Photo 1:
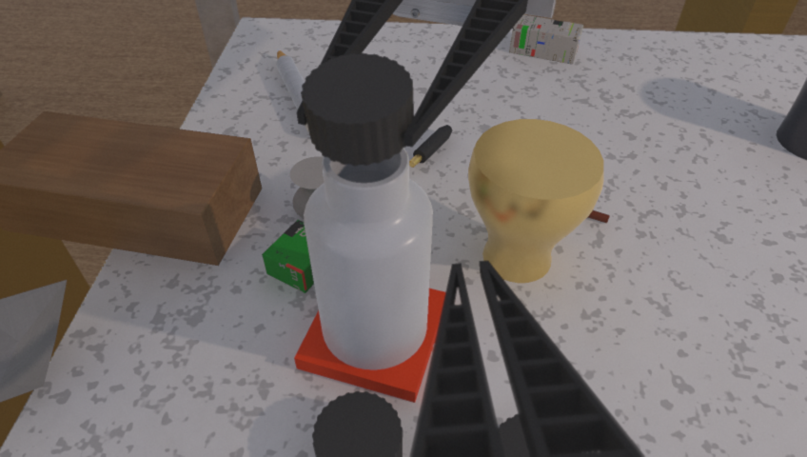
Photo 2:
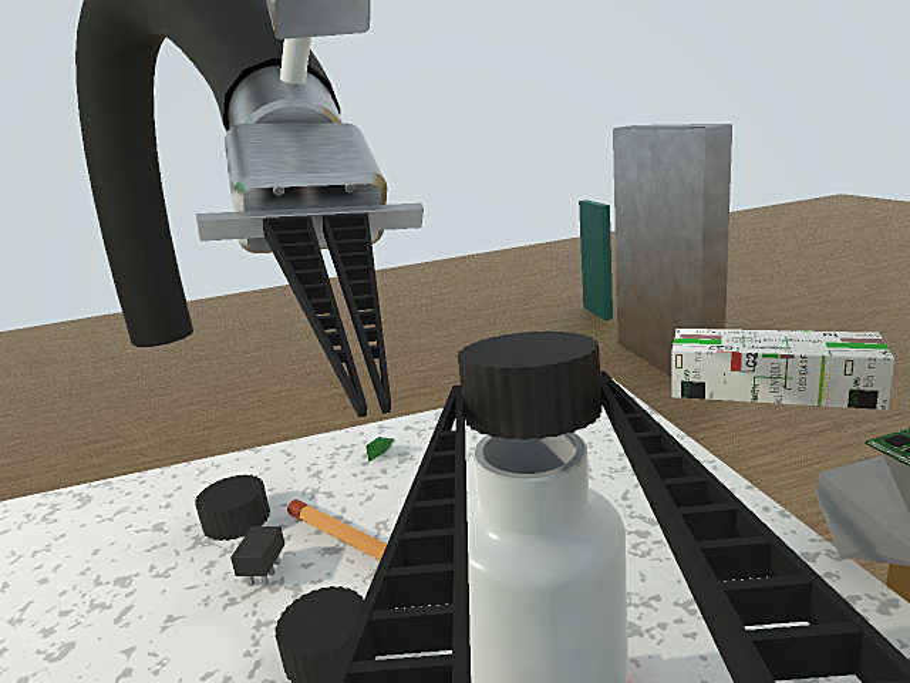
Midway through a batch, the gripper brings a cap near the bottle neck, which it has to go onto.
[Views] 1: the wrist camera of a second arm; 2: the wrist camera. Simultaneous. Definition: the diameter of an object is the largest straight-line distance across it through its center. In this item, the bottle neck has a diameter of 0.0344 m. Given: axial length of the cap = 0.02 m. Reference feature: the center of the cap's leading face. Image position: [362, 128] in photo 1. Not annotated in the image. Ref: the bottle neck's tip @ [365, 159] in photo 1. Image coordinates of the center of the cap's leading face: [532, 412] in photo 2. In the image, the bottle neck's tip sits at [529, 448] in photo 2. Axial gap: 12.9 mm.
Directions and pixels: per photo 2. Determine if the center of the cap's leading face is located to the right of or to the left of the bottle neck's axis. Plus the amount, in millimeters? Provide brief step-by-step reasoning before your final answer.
Bottom at [532, 412], bottle neck at [529, 448]
Gap along the axis ≈ 12.9 mm
Pushed straight on, it lands at [535, 451]
Its miss has a component of 6.1 px to the right
Scale that way ≈ 3.35 px/mm
Offset = 6.1 / 3.35 = 1.8 mm
Answer: 1.8 mm right
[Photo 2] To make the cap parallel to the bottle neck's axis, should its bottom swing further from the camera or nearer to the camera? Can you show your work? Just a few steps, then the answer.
Bottom at [532, 412]
10 mm back along its center line: [529, 379]
If it were straight, that would be at [530, 381]
The difference has a component of 1.6 px further from the camera
At about 1.42 px/mm, that's 1.6 / 1.42 = 1.1 mm
Its upper end leans asin(1.1 / 10) = 6° that way, so its bottom points nearer to the camera
Answer: Further
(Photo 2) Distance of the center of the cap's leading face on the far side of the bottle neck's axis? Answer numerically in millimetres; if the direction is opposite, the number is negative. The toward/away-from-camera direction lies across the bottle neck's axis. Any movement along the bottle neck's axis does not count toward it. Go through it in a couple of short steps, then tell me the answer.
Photo 2: bottom at [532, 412], bottle neck at [529, 448]
Photo 1: bottom at [362, 128], bottle neck at [365, 159]
Let g be the gap along the axis, d the offset away from photo 2's camera, and s the offset to the right in photo 2
s ≈ 1.8 mm
In photo 2 it looks 10.2 mm out along the axis: 0.87 g + 0.5 d = 10.2
In photo 1 it looks 11.8 mm out along the axis: 0.78 g - 0.56 d + 0.28 s = 11.8
Solving: g = 13.0 mm, d = -2.1 mm
Answer: -2.1
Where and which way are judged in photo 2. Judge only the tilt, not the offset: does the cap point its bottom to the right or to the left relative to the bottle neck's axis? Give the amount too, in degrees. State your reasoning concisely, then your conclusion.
Bottom at [532, 412]
10 mm back along its center line: [529, 379]
If it were straight, that would be at [530, 381]
The difference has a component of 0.2 px to the left
At about 3.51 px/mm, that's 0.2 / 3.51 = 0.1 mm
Its upper end leans asin(0.1 / 10) = 1° that way, so its bottom points to the right
Answer: 1° right
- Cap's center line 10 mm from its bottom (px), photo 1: [359, 107]
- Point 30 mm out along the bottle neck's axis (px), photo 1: [361, 93]
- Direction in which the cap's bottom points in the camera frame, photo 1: [0.03, 0.62, 0.78]
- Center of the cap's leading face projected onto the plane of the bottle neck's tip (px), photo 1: [363, 155]
